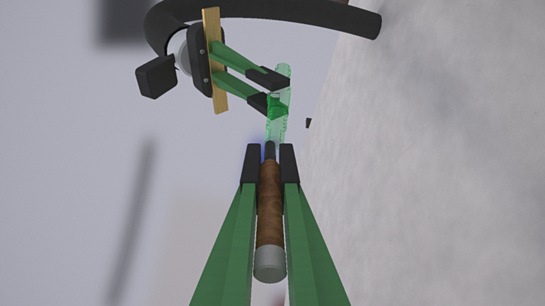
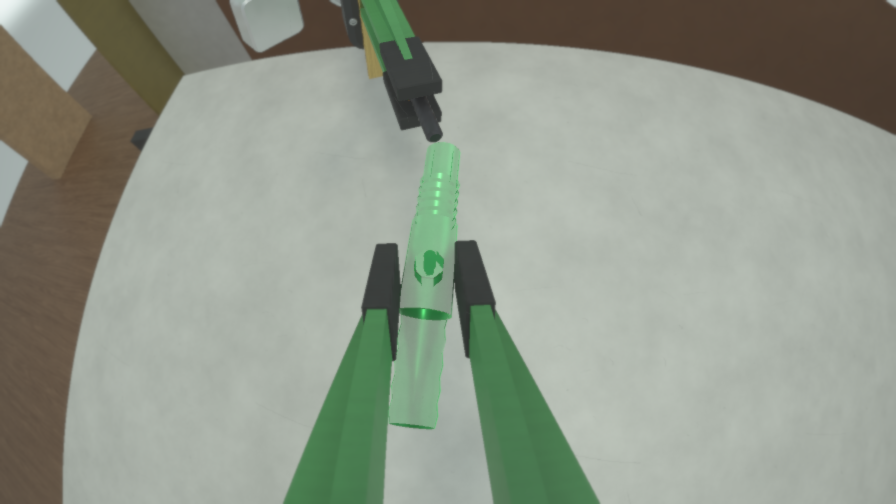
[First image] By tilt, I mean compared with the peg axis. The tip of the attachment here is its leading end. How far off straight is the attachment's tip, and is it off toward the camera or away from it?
23°, away from the camera

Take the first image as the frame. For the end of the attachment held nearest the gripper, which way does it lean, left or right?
right

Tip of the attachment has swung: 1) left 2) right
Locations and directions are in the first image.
1

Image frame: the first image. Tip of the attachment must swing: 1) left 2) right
2

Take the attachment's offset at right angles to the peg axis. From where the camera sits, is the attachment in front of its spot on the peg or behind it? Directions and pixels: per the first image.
behind

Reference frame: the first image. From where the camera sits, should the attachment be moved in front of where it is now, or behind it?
in front

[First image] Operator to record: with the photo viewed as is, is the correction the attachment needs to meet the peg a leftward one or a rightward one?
Leftward

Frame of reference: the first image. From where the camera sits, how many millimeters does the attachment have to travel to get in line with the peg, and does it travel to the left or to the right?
2.6 mm, to the left
